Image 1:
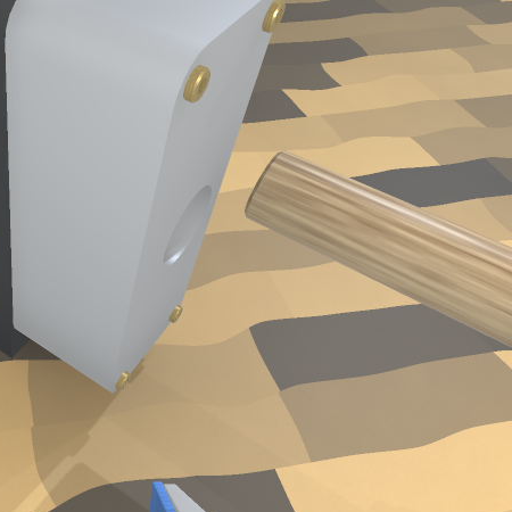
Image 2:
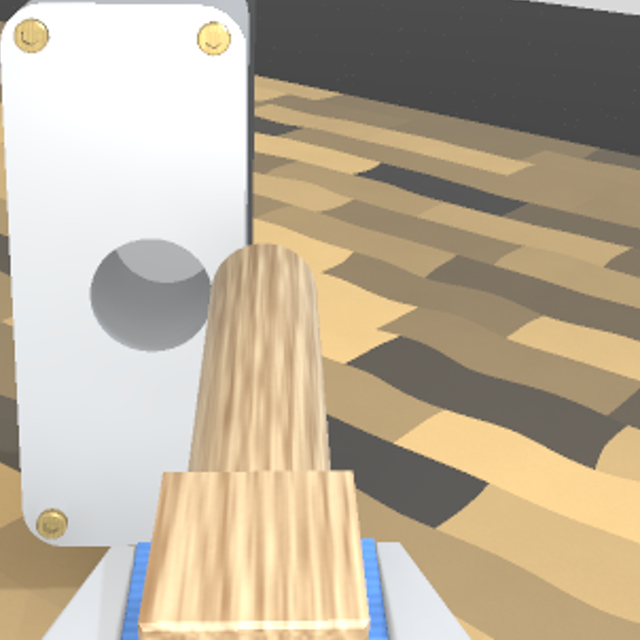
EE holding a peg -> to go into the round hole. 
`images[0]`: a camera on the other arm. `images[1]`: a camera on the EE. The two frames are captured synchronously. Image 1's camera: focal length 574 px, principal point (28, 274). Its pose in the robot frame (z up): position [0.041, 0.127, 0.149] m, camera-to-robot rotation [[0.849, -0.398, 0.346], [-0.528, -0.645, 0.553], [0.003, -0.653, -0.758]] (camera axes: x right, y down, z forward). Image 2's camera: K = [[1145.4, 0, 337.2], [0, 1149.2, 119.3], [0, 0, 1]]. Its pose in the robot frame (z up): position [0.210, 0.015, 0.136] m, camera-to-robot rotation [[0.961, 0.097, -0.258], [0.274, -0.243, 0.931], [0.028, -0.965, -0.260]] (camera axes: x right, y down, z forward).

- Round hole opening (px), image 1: (187, 226)
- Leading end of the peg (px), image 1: (262, 183)
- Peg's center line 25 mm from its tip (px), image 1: (363, 229)
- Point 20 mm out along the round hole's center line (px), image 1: (265, 265)
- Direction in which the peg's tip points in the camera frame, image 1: [-0.77, -0.49, 0.40]
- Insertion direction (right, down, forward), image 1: [-0.78, -0.47, 0.41]
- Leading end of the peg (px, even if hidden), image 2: (264, 290)
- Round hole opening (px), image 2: (151, 296)
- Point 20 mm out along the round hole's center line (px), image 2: (140, 346)
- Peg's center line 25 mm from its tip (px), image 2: (262, 359)
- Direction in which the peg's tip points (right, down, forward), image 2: [-0.05, -0.28, 0.96]
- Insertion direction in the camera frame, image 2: [-0.06, -0.26, 0.96]
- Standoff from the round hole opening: 8.6 mm
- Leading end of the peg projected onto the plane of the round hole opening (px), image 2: (264, 270)
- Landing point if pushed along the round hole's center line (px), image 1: (230, 169)
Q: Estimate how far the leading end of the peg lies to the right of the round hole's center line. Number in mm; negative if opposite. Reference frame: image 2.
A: +19.6
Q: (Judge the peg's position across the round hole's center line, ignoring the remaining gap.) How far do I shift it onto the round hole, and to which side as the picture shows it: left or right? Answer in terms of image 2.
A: 19.6 mm to the left
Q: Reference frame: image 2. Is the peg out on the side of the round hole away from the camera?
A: No
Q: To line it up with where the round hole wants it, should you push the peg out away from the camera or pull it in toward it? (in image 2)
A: Push out
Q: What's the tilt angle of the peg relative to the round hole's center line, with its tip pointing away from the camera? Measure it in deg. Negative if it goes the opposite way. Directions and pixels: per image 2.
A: -1
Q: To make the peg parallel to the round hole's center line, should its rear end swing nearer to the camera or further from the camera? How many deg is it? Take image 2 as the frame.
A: 1 deg nearer
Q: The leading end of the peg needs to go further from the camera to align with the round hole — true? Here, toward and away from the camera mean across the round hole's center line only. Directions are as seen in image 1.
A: No
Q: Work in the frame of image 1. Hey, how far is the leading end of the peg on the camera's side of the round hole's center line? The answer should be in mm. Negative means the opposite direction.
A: -12.2
